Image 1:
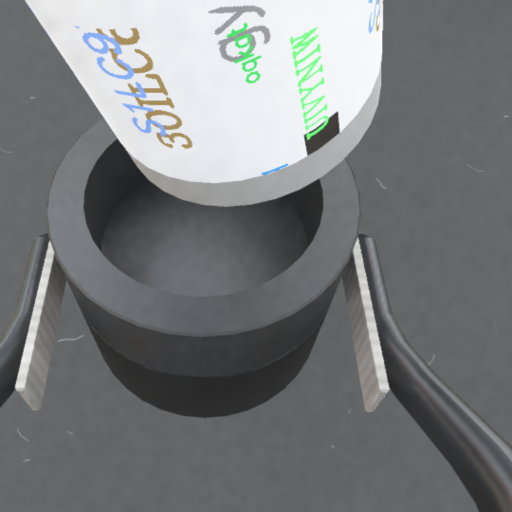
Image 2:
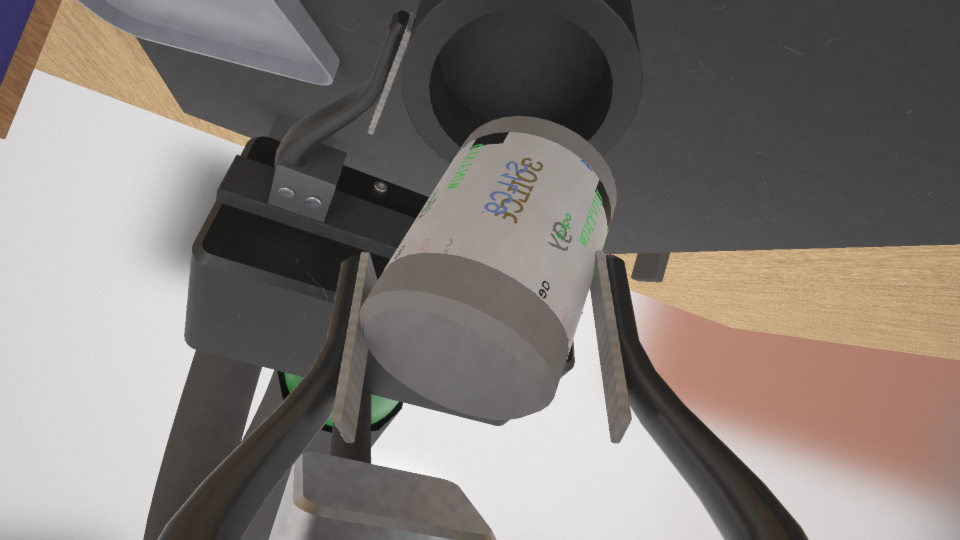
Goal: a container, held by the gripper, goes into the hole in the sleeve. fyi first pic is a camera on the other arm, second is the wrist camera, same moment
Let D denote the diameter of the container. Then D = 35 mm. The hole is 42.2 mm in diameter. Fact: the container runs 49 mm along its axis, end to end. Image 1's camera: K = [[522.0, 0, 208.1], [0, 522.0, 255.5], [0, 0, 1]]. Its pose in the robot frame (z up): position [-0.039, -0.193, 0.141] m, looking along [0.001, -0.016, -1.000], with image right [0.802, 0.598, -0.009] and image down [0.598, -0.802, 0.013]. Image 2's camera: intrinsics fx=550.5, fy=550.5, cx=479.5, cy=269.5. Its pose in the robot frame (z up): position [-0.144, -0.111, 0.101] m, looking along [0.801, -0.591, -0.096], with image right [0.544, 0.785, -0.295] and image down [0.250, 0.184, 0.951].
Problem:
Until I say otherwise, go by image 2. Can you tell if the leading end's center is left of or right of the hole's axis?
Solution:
right

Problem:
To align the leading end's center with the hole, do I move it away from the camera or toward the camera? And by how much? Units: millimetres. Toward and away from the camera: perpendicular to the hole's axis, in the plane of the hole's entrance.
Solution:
5.4 mm toward

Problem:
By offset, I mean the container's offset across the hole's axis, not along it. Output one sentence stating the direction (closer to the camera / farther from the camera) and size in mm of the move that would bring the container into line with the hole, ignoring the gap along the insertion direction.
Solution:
Move it 5.4 mm closer to the camera.

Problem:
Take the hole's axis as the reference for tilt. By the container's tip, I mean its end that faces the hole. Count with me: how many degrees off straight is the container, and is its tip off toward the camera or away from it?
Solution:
2 degrees, away from the camera.

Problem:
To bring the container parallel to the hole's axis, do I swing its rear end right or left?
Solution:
right
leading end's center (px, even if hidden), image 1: x=248, y=105
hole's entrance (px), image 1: x=203, y=191
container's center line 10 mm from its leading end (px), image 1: x=231, y=49
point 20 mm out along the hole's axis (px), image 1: x=201, y=102
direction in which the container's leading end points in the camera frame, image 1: [0.27, 0.43, 0.86]
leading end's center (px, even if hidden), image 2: x=536, y=181
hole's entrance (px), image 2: x=519, y=97
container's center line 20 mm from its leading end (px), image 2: x=506, y=246
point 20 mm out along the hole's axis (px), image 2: x=516, y=155
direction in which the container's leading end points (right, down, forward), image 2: [0.36, -0.73, 0.58]
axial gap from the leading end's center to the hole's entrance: 21.9 mm
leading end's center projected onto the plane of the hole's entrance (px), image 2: x=538, y=117
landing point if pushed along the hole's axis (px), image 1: x=240, y=203

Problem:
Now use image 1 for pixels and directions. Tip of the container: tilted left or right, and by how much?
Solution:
Right by 15°

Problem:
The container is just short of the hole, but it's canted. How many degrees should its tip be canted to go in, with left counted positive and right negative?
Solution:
+15°
